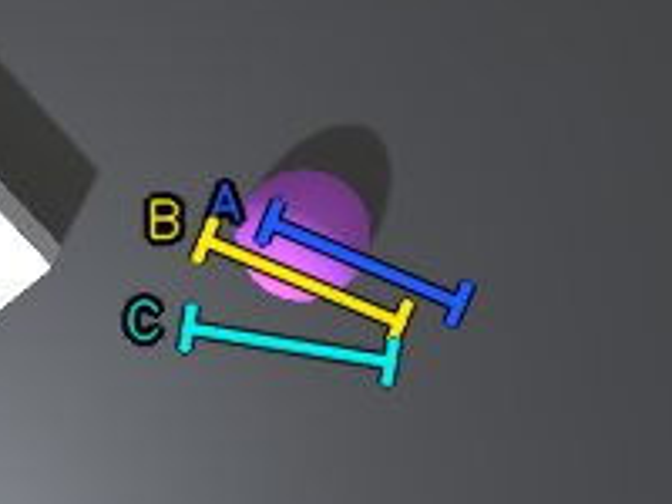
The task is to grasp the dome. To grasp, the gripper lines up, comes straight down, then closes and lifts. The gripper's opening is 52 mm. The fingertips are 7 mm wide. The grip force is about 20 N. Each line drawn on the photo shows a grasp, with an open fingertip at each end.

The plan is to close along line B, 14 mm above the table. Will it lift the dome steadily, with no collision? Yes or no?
No
